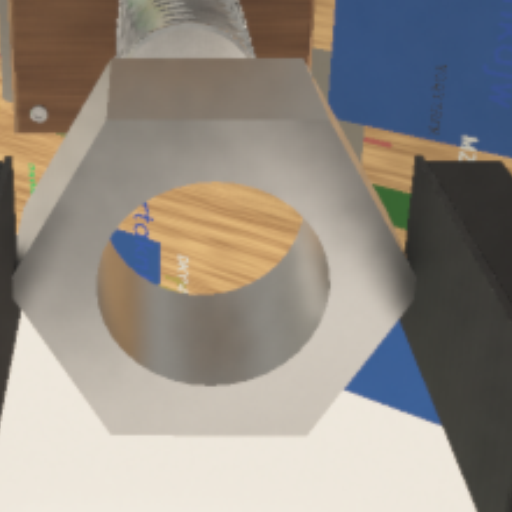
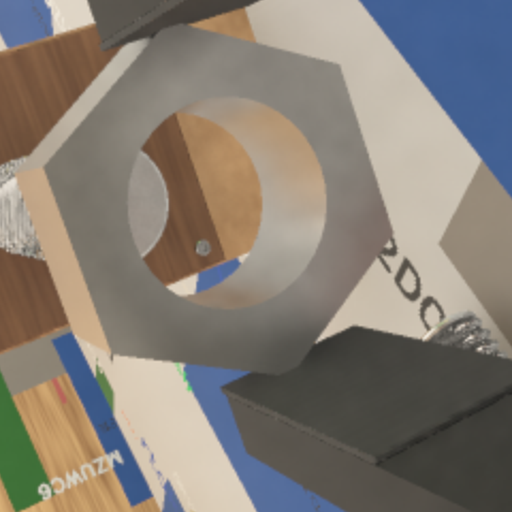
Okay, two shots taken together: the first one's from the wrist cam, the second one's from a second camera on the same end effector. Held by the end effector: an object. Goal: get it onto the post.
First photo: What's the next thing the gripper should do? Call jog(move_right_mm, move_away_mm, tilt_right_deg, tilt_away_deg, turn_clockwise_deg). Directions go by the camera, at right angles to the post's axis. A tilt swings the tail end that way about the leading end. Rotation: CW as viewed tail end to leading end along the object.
jog(-0.3, -0.1, 0, 0, 0)
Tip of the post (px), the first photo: (188, 95)
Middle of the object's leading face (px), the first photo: (203, 206)
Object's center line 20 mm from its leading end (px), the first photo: (212, 286)
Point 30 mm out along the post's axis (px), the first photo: (196, 171)
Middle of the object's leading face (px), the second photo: (177, 204)
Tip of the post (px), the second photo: (105, 204)
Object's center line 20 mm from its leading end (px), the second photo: (229, 202)
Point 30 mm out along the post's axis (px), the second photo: (155, 202)
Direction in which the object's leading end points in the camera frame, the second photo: [-0.38, 0.00, 0.92]
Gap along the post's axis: 40.6 mm
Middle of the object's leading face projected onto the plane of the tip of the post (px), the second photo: (105, 206)
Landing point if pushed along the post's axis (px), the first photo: (190, 96)
